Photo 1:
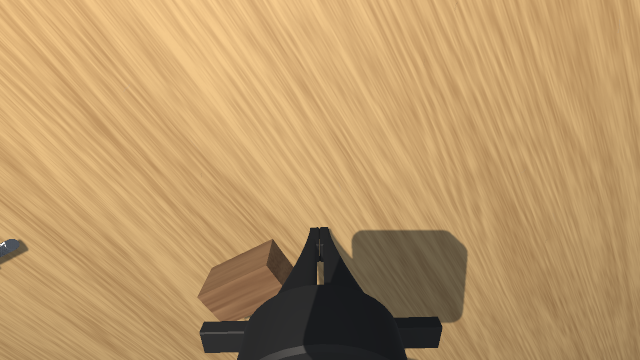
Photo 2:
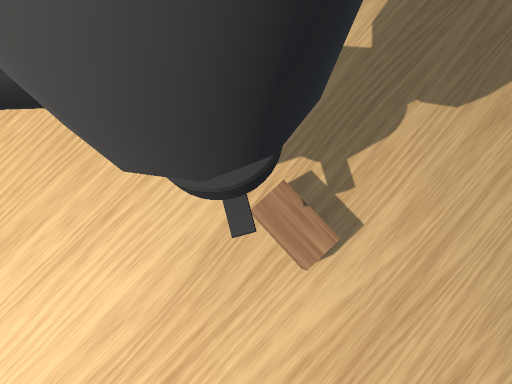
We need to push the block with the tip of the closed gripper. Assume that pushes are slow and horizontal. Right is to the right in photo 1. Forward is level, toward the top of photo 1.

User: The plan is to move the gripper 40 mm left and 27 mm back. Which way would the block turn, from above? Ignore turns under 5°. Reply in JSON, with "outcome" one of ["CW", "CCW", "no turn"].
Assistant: {"outcome": "no turn"}

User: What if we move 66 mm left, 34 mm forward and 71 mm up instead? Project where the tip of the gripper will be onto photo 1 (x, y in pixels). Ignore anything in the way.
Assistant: (147, 267)

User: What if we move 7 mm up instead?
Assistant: (319, 241)
